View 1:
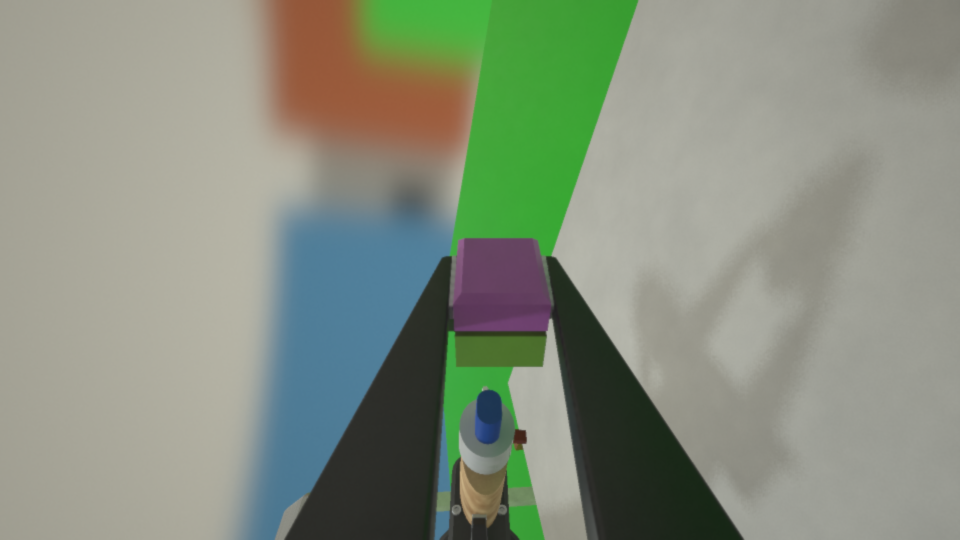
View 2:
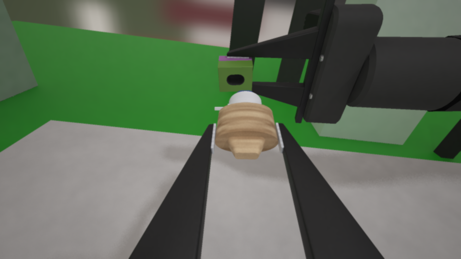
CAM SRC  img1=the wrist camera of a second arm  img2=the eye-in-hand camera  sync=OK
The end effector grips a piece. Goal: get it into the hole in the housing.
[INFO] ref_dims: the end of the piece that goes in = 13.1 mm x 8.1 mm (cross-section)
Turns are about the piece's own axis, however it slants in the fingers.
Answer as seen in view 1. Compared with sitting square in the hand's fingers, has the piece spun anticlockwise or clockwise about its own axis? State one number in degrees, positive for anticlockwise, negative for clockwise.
0
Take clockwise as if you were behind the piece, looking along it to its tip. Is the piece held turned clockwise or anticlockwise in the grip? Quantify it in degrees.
0°
